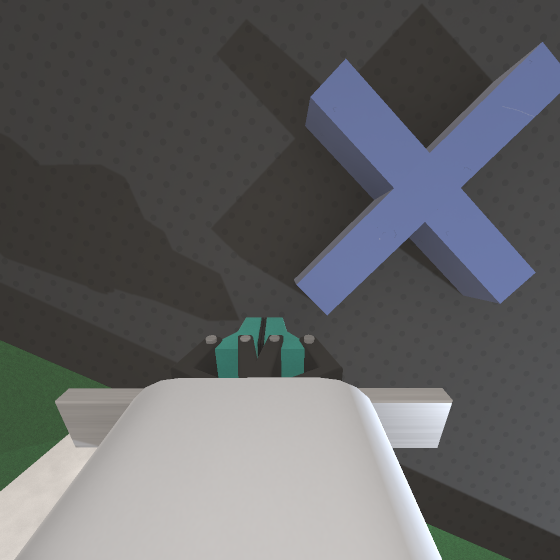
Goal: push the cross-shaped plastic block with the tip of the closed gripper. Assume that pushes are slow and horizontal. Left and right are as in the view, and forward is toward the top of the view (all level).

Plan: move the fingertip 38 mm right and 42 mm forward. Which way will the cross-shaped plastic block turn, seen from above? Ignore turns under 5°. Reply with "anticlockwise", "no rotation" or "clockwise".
no rotation

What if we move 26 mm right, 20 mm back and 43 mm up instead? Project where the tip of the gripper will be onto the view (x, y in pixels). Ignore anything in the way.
[324, 426]

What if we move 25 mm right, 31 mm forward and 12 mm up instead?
[314, 283]

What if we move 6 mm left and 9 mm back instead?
[253, 350]

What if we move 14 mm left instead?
[240, 335]

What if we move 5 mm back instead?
[264, 344]
